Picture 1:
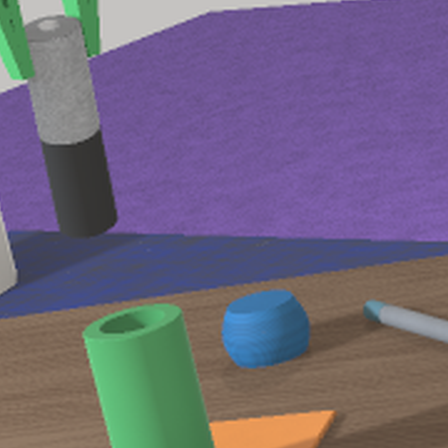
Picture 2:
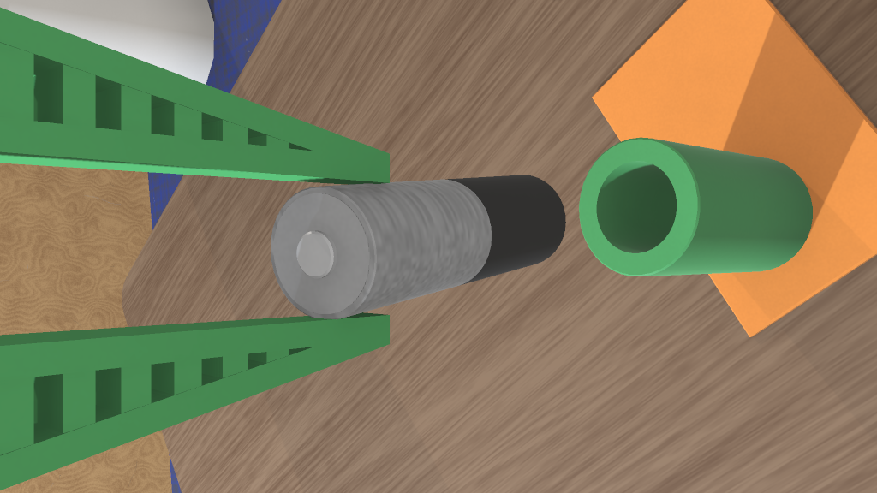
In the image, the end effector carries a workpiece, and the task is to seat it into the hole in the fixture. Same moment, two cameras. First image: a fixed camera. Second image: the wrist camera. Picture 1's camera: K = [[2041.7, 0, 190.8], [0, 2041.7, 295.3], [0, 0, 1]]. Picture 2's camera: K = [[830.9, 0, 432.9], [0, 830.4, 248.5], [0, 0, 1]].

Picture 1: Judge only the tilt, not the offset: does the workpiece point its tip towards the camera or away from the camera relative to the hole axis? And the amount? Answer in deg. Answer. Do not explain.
Away, 16°
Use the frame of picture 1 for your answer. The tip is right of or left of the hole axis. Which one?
Left
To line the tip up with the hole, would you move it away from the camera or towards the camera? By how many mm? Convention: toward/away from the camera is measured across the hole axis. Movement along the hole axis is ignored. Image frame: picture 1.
Towards, 2.5 mm
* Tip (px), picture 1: (88, 223)
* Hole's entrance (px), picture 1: (132, 321)
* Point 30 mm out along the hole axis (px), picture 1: (109, 229)
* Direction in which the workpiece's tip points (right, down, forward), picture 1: [0.15, 0.84, 0.52]
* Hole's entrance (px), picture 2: (635, 207)
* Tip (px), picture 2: (524, 220)
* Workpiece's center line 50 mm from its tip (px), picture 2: (382, 243)
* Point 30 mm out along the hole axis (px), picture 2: (552, 201)
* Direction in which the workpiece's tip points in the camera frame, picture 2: [0.52, -0.10, 0.85]
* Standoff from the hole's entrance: 32.7 mm
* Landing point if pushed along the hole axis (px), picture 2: (616, 223)
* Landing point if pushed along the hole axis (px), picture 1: (113, 323)
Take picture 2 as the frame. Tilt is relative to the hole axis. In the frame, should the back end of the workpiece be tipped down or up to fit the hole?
up
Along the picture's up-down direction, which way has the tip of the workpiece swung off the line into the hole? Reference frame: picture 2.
Upward
